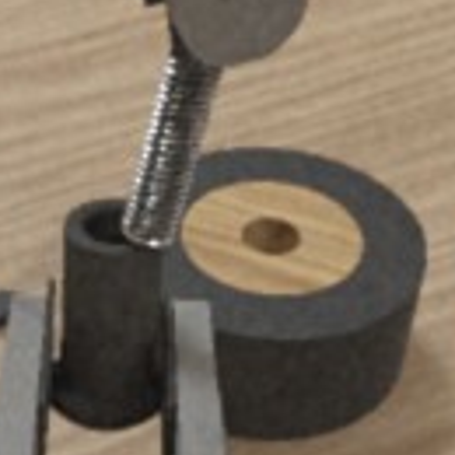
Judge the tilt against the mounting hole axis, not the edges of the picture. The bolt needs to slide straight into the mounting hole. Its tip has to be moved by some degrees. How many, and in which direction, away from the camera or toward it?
8 degrees, away from the camera.
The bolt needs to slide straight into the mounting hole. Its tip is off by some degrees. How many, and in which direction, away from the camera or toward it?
8 degrees, toward the camera.
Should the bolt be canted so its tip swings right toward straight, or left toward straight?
Right
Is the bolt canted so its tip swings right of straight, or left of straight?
Left
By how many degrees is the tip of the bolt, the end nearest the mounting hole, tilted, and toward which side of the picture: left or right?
11° to the left
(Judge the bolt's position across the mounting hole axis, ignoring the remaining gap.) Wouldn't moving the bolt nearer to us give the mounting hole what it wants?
No
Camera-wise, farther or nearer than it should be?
Nearer
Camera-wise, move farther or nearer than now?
Farther
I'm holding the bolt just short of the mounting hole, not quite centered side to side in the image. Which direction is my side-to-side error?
Rightward.
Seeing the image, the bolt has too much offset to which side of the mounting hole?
The right
